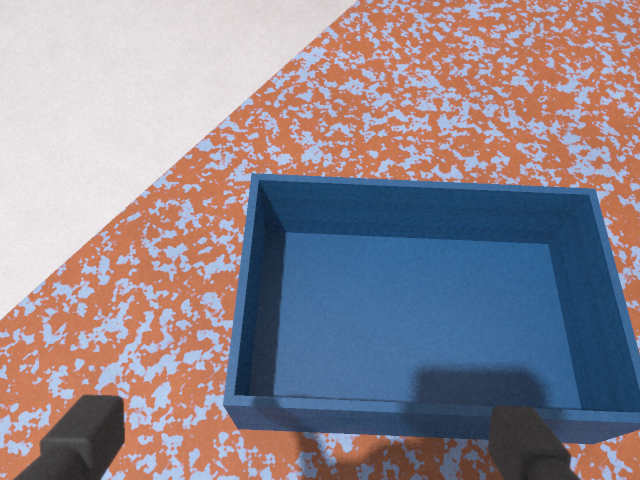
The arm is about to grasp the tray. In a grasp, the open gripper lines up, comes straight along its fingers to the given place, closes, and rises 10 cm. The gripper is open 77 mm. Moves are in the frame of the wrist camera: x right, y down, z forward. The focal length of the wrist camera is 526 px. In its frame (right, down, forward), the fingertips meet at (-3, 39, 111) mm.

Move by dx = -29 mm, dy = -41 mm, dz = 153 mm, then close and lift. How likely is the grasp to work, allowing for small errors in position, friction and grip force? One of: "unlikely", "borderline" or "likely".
likely

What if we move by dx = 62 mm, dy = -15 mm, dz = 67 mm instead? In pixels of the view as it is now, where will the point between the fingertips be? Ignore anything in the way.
(494, 309)

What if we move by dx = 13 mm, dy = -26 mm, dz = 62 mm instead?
(350, 279)
